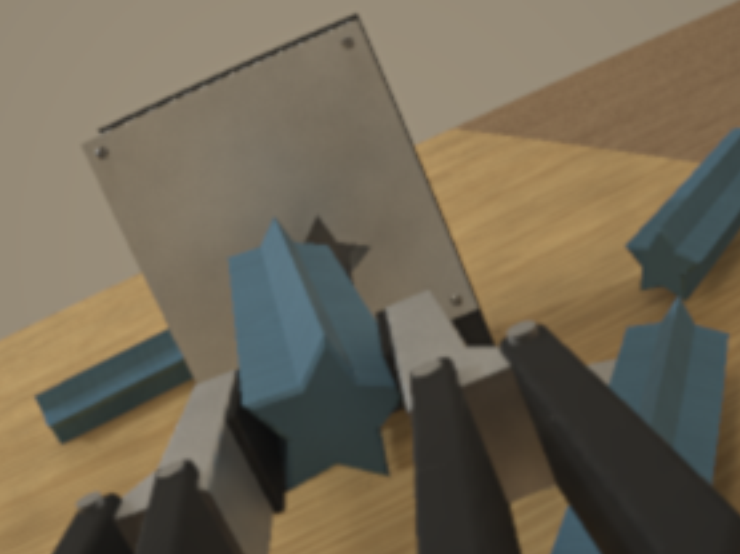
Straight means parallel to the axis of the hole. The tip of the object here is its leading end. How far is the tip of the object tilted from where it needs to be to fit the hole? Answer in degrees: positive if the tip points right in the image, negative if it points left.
-7.1°

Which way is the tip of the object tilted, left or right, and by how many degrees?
Left, 7.1 degrees

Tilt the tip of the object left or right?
Right

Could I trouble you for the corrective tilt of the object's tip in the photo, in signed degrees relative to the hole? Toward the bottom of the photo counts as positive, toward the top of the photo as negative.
-2.1°

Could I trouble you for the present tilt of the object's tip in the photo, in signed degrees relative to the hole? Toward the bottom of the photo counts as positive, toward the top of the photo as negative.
+2.1°

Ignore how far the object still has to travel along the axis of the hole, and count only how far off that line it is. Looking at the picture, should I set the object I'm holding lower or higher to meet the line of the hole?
lower

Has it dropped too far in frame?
No

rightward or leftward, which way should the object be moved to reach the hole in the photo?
rightward

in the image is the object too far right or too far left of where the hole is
too far left

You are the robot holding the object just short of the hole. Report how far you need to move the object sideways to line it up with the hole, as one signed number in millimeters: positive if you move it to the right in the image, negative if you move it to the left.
+13.3 mm
